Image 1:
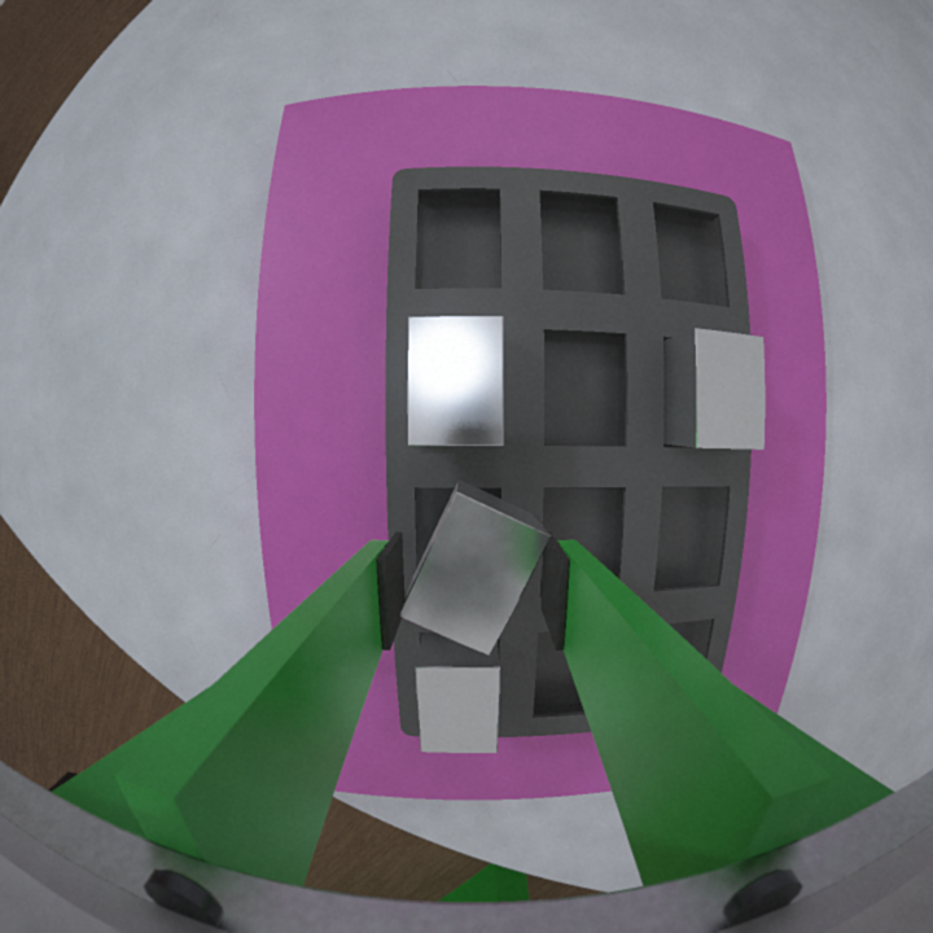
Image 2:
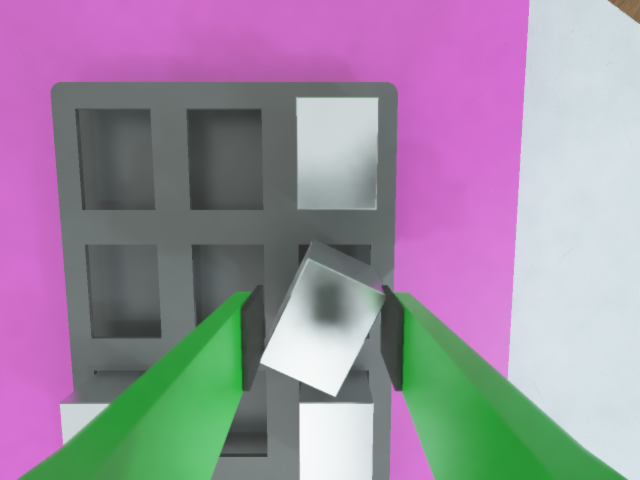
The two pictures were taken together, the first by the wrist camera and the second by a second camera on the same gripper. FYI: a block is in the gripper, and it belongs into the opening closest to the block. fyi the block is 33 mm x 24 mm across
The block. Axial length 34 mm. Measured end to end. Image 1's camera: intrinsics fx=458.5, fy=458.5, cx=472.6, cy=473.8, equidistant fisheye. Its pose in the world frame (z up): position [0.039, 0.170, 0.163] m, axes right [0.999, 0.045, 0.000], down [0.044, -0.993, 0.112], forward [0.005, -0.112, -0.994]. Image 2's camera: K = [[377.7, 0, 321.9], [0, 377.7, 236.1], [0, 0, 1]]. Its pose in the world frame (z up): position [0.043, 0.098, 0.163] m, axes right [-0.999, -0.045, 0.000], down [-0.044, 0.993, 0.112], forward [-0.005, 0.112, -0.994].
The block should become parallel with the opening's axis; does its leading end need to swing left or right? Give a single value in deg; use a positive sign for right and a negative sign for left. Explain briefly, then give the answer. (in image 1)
Leading end at (471, 545)
30 mm back along its center line: (473, 573)
If it were straight, that would be at (471, 578)
The difference has a component of 1.4 px right
At about 4.21 px/mm, that's 1.4 / 4.21 = 0.3 mm
Its tail end leans asin(0.3 / 30) = 1° that way, so its leading end points left
=> 1
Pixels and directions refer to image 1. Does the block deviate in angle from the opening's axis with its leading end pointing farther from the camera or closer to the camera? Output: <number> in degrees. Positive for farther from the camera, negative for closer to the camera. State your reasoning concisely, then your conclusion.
If it were straight, the block would be seen about 15° from end-on
It's seen about 13° from end-on
Its tail end leans 15 - 13 = 2° closer to the camera, so its leading end points farther from the camera
=> 2
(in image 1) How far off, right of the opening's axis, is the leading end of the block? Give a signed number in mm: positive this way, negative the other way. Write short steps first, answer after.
Leading end at (471, 545), opening at (458, 544)
Gap along the axis ≈ 1.2 mm
Pushed straight in, it lands at (471, 544)
Its miss has a component of 13.2 px right
Scale that way ≈ 3.29 px/mm
Offset = 13.2 / 3.29 = 4.0 mm
=> 4.0
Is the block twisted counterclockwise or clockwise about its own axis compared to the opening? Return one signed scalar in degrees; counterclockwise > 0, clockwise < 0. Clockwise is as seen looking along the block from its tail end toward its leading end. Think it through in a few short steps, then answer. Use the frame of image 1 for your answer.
Across its leading end, its midline runs from (435, 528) to (507, 561)
Matched to the opening, that would run from (432, 545) to (511, 545)
So it's rolled about 25° clockwise
=> -25
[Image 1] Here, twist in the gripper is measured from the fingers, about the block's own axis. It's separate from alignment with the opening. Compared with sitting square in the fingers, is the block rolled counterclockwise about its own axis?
No
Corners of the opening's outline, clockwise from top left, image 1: (414, 487), (502, 487), (500, 597), (417, 597)
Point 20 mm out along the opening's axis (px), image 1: (456, 564)
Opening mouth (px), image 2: (334, 292)
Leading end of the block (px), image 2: (323, 293)
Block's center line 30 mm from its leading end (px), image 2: (322, 324)
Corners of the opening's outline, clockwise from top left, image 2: (298, 244), (370, 244), (369, 338), (299, 338)
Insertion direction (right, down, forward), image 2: [0.00, -0.11, 0.99]
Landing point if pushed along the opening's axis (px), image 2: (323, 292)
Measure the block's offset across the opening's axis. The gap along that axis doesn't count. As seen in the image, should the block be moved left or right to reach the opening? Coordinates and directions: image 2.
Right
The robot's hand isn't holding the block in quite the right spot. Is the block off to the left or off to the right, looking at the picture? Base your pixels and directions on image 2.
It's off to the left.
